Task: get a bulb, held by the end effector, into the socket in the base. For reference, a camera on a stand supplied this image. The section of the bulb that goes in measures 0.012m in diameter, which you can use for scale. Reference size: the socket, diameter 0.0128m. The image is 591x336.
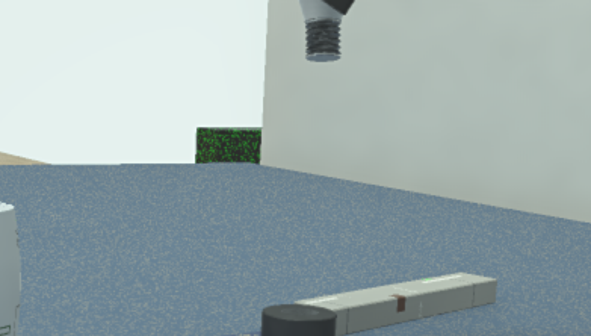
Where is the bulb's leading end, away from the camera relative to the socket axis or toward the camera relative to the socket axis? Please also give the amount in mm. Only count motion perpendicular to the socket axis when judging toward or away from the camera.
Can't tell exactly from this view: probably between 7.0 mm toward and 4.0 mm away. A closer look or another angle would help.
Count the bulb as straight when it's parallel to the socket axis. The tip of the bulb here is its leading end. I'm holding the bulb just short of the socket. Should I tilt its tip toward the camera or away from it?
Away from the camera.
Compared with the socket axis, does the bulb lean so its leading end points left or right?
Right
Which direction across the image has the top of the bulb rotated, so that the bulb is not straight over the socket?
Left
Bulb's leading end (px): x=323, y=58
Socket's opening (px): x=299, y=311
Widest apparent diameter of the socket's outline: 37 px
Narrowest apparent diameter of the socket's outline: 8 px
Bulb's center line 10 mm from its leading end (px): x=323, y=27
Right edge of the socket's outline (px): x=317, y=312
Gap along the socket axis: 85.0 mm
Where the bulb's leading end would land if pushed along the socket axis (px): x=308, y=311
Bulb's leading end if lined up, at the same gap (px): x=314, y=58
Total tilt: 11°
